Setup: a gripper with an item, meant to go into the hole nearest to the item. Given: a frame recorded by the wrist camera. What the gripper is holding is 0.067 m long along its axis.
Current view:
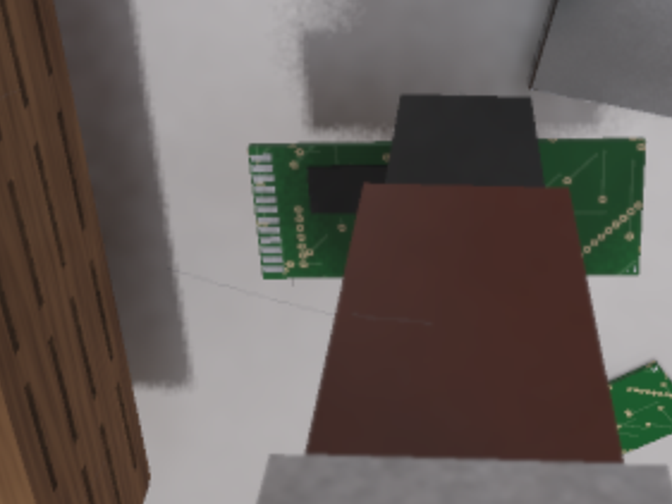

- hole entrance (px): [50, 207]
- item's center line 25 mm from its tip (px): [398, 211]
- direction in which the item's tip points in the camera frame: [-1.00, 0.02, 0.04]
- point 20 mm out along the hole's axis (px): [163, 210]
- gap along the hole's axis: 36.2 mm
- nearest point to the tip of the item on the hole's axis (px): [255, 212]
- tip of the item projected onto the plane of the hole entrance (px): [50, 207]
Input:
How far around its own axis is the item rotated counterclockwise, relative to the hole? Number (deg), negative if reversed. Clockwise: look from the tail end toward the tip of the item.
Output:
-8
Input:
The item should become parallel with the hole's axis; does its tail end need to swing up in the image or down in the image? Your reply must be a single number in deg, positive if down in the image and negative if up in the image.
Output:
2
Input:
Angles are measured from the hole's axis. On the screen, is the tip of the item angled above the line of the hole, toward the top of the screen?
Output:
No
